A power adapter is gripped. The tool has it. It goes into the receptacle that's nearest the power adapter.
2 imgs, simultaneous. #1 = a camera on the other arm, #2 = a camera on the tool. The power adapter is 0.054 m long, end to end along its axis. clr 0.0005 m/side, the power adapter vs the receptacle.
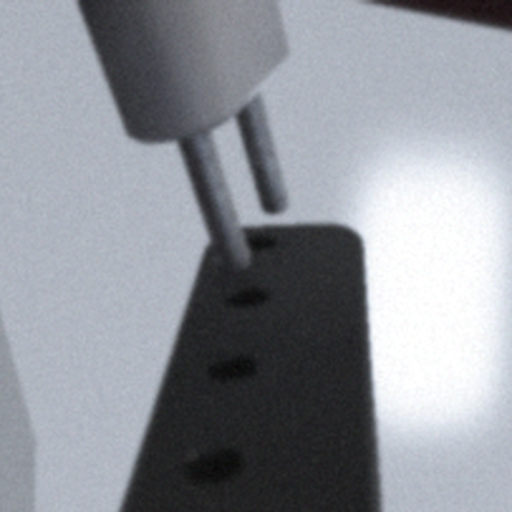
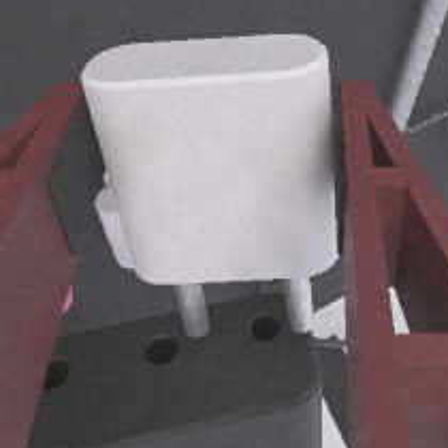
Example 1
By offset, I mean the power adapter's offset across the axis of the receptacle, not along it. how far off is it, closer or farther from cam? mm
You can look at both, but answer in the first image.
farther, 6.5 mm

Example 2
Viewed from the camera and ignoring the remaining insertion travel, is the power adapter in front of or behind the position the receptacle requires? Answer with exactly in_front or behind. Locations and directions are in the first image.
behind

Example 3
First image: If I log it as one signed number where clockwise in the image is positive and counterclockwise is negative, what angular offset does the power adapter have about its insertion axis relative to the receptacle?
13.9°

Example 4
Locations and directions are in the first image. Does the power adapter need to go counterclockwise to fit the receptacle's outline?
Yes

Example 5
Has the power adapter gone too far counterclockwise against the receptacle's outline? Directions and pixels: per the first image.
No

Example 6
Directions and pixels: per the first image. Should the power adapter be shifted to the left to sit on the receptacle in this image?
Yes

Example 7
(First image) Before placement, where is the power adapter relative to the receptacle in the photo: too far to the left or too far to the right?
It's too far to the right.

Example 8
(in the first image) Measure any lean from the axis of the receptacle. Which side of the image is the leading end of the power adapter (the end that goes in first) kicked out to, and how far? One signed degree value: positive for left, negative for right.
-9.5°

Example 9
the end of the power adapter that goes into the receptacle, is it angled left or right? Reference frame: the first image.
right
